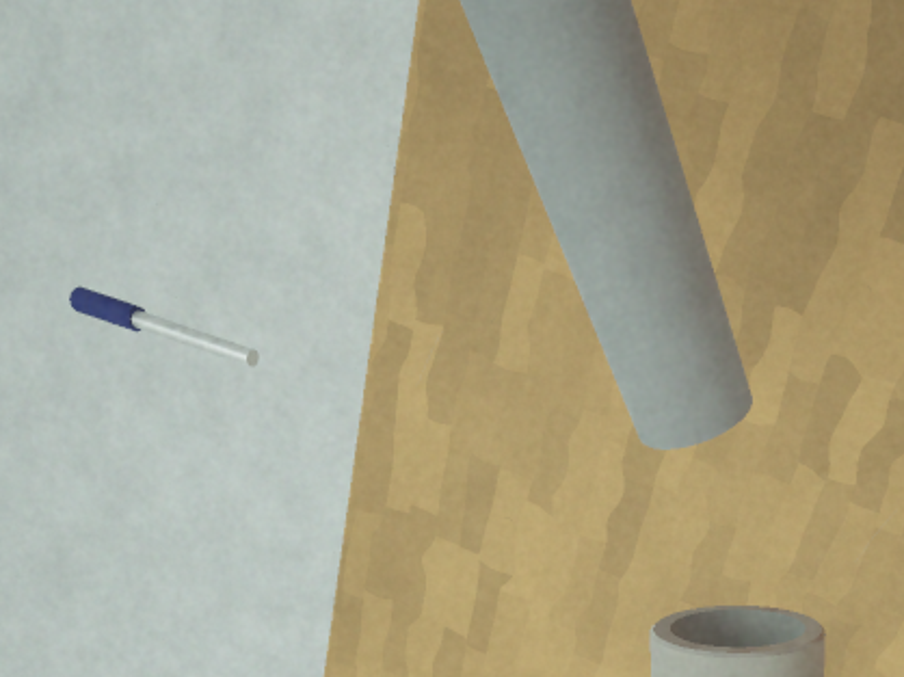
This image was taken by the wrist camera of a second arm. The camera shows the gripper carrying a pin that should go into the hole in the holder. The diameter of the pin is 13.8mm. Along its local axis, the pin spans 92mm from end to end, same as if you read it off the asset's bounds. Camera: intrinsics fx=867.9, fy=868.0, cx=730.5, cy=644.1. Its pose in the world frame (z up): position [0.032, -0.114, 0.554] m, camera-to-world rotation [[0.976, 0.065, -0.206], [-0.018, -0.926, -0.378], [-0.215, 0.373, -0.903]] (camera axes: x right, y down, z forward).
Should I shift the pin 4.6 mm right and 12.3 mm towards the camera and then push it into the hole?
No. Tilt the pin's rear end 17° right and 23° away from the camera, pivoting on its leading end. Then make that move, and slide it straight in.
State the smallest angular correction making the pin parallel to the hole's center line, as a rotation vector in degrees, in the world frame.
[-26, -1, -12]
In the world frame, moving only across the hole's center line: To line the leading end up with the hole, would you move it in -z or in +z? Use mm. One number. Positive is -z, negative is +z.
-10.8
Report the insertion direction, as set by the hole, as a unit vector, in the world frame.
[0.00, -1.00, 0.08]
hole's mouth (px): [737, 626]
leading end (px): [695, 416]
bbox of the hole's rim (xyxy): [670, 609, 805, 647]
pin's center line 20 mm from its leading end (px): [632, 239]
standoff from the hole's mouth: 21.6 mm
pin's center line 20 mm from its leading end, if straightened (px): [692, 224]
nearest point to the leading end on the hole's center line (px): [738, 422]
